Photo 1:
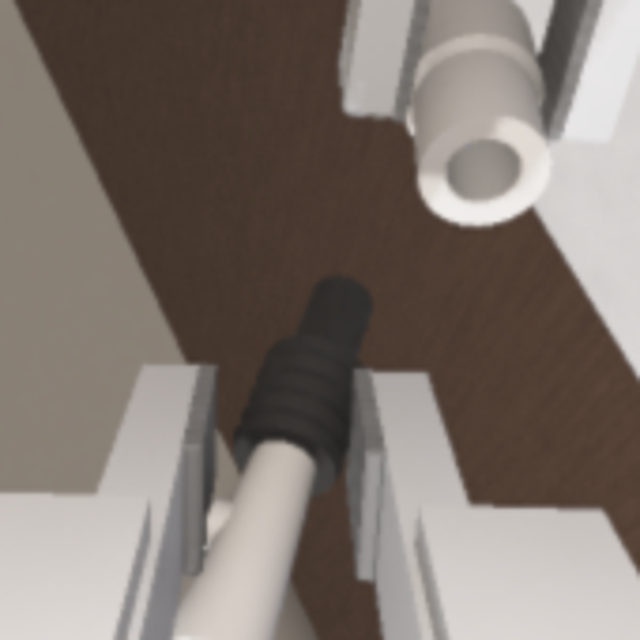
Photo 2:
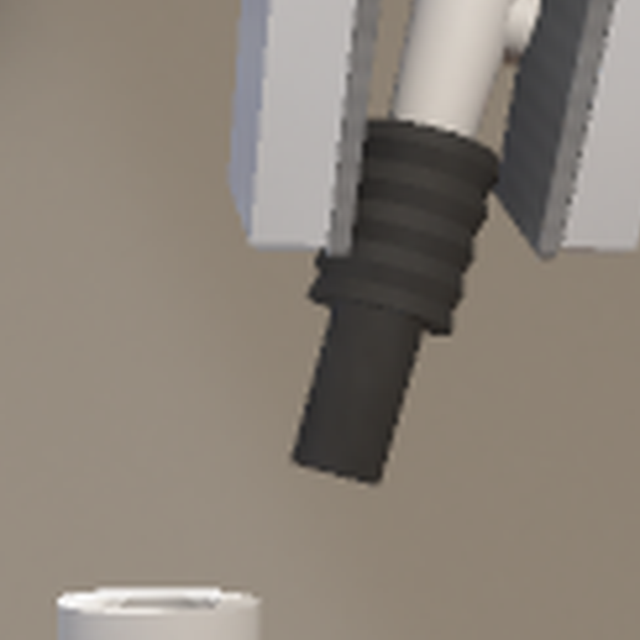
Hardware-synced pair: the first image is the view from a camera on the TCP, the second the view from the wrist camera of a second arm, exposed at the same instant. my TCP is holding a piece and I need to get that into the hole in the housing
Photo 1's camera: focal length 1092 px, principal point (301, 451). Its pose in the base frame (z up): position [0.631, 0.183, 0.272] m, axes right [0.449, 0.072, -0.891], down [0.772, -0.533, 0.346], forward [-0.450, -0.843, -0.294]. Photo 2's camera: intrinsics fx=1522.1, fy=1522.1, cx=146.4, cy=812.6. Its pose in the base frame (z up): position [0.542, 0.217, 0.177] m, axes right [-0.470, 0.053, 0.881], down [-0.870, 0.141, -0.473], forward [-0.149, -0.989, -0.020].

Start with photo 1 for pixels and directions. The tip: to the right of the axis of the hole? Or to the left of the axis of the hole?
Left

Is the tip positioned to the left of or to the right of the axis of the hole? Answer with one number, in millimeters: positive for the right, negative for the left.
-22.9

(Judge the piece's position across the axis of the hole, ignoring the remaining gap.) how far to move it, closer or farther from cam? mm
closer, 12.2 mm

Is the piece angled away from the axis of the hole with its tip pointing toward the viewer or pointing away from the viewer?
Away

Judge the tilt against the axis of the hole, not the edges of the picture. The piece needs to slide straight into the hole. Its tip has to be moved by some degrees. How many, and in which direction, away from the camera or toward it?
2 degrees, toward the camera.

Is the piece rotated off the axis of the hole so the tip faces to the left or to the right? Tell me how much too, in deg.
Right, 14 degrees

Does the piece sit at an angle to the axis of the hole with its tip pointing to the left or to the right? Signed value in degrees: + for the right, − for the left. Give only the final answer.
14
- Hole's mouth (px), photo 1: (484, 173)
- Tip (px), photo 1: (343, 299)
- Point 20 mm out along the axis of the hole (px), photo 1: (498, 261)
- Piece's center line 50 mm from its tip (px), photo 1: (249, 560)
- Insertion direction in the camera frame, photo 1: [0.01, -0.77, 0.63]
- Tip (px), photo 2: (334, 474)
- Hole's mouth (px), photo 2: (158, 600)
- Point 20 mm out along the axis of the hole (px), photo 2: (158, 385)
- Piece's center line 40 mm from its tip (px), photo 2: (445, 78)
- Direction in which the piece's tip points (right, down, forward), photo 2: [-0.25, 0.94, 0.22]
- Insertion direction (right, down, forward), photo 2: [0.00, 0.97, 0.26]
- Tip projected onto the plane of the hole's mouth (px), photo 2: (331, 580)
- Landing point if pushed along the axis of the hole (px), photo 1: (342, 251)

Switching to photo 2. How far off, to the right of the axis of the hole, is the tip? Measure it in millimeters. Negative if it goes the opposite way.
17.5

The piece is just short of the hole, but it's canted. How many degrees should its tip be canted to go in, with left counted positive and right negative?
-14°

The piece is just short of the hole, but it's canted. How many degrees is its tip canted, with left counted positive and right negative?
+14°
